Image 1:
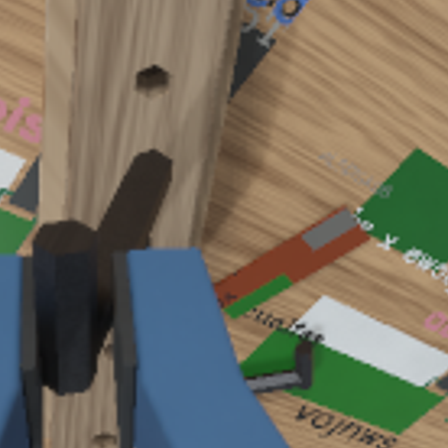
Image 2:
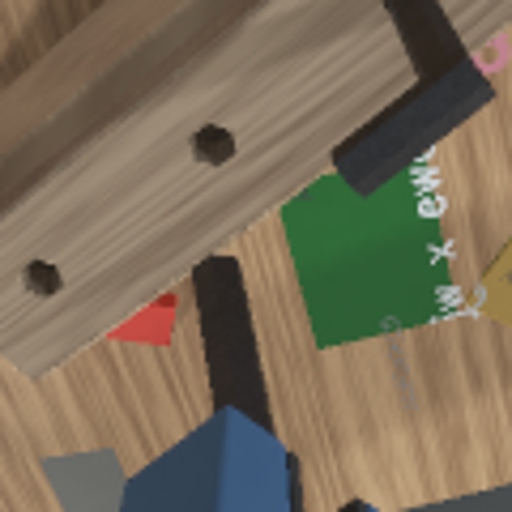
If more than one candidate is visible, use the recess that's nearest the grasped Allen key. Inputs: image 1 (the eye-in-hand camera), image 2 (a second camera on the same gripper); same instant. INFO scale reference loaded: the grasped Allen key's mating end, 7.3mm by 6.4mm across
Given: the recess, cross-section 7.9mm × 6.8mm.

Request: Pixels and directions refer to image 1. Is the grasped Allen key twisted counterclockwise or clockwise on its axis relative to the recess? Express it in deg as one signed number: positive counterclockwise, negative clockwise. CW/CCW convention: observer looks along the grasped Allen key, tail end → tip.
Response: 5
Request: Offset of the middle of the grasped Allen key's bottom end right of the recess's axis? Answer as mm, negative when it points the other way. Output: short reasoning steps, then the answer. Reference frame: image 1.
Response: Tip at (153, 166), recess at (153, 82)
Gap along the axis ≈ 30.9 mm
Pushed straight in, it lands at (137, 73)
Its miss has a component of 13.5 px left
Scale that way ≈ 5.16 px/mm
Offset = 13.5 / 5.16 = 2.6 mm
So: -2.6
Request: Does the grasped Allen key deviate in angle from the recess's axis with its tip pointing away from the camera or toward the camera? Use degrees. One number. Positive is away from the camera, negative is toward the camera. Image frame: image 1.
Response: 10
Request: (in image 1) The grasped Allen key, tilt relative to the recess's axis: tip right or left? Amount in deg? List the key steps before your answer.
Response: Tip at (153, 166)
50 mm back along its center line: (61, 366)
If it were straight, that would be at (192, 411)
The difference has a component of 118.9 px left
At about 8.4 px/mm, that's 118.9 / 8.4 = 14.2 mm
Its tail end leans asin(14.2 / 50) = 16° that way, so its tip points right
So: Right, 16°
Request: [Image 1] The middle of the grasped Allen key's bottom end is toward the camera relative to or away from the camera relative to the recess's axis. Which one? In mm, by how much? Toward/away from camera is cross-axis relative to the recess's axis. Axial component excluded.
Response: Toward, 2.7 mm
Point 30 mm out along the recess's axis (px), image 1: (171, 173)
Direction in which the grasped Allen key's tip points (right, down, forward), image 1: [0.30, -0.58, 0.76]
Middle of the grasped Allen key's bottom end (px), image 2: (216, 268)
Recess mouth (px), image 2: (212, 145)
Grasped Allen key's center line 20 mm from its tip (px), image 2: (238, 388)
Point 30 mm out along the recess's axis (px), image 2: (211, 241)
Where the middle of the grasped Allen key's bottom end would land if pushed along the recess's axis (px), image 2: (217, 166)
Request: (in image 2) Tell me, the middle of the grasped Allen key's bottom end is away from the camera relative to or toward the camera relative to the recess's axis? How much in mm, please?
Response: Away, 3.7 mm
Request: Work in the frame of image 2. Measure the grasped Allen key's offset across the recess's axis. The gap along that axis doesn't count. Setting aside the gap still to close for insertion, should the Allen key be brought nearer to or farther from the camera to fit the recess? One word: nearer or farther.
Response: nearer
